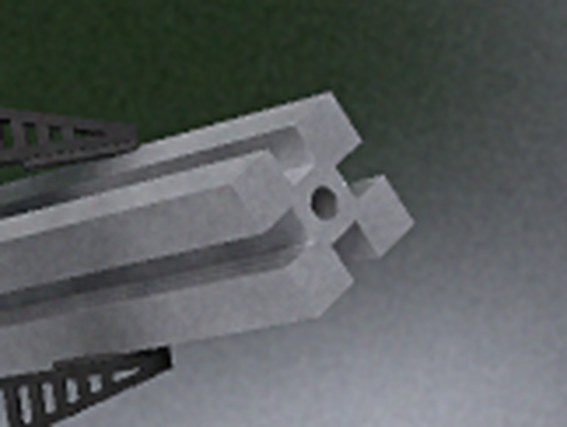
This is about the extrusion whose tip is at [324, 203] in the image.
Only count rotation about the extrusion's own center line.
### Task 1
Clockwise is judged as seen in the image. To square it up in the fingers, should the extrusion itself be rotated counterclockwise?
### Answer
no
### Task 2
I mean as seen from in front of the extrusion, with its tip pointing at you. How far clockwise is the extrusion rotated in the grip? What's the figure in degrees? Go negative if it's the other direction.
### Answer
-30
